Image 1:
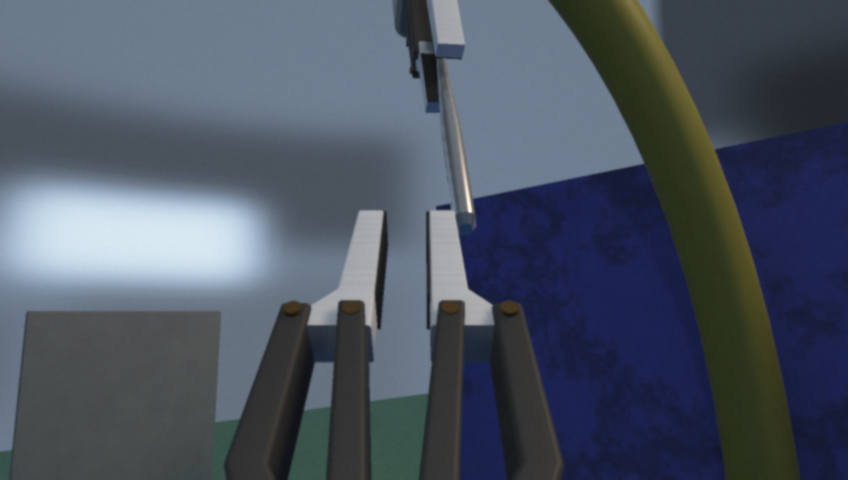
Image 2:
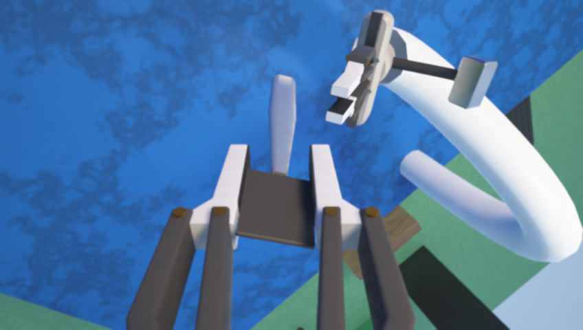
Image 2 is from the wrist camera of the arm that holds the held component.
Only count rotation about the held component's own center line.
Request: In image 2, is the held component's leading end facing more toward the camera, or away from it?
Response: Away
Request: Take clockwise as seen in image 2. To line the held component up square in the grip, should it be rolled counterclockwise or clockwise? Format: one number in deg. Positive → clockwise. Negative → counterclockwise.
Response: -14
